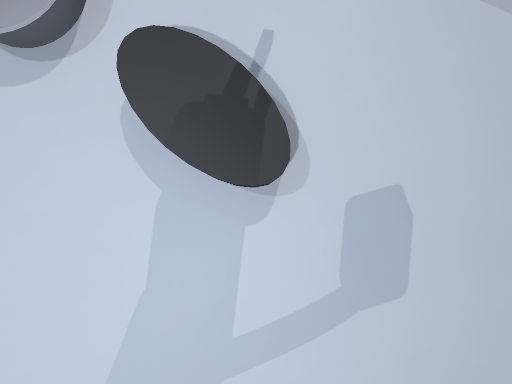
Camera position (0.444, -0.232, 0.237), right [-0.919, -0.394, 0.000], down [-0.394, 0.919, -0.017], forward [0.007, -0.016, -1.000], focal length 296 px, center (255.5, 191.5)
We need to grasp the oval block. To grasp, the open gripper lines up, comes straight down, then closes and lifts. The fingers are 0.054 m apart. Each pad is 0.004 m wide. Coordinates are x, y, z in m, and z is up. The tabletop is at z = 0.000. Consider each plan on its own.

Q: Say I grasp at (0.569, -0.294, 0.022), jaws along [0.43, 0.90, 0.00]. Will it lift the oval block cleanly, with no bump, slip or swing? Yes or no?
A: No

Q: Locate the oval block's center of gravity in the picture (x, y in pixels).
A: (207, 112)

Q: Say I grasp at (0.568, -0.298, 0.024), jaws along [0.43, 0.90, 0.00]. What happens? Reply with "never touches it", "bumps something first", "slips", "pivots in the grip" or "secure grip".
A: slips
